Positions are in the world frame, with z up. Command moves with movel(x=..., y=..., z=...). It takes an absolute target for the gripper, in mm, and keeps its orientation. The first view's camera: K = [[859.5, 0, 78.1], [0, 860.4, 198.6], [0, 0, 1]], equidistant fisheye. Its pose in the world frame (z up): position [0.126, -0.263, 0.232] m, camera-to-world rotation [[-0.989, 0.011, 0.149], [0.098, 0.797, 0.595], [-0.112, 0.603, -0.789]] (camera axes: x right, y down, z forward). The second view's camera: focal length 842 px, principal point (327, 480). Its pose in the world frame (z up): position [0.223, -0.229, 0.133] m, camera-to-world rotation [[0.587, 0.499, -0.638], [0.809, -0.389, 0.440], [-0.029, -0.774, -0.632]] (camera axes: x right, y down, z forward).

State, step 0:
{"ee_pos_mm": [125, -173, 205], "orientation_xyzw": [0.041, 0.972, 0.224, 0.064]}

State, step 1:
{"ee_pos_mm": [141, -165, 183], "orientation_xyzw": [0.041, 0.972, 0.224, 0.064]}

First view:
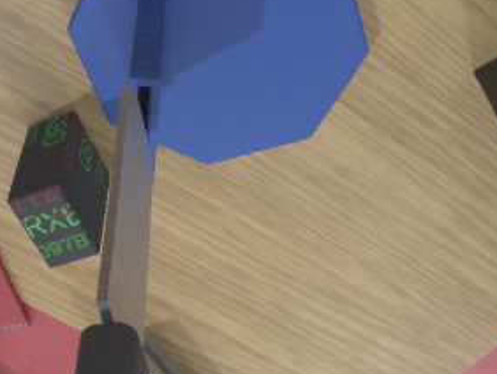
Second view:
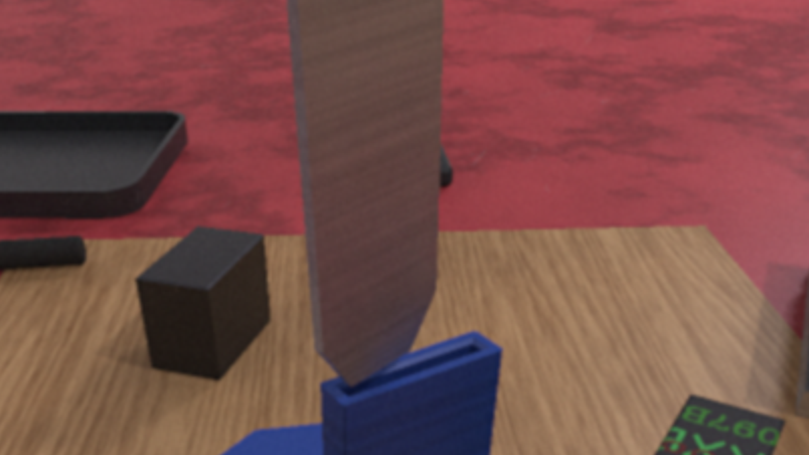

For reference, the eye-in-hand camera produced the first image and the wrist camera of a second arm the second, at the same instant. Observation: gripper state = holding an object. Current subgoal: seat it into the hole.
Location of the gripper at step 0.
[125, -173, 205]

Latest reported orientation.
[0.041, 0.972, 0.224, 0.064]

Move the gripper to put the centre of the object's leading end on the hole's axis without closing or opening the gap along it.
movel(x=141, y=-158, z=183)
